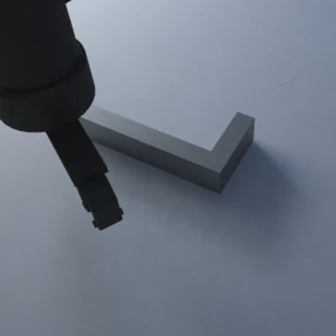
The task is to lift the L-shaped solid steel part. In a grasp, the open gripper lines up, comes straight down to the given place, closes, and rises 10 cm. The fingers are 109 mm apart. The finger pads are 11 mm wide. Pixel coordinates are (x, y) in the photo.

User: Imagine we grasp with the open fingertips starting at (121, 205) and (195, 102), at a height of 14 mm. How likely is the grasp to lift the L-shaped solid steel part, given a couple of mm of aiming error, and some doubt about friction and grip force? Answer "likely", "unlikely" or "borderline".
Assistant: likely
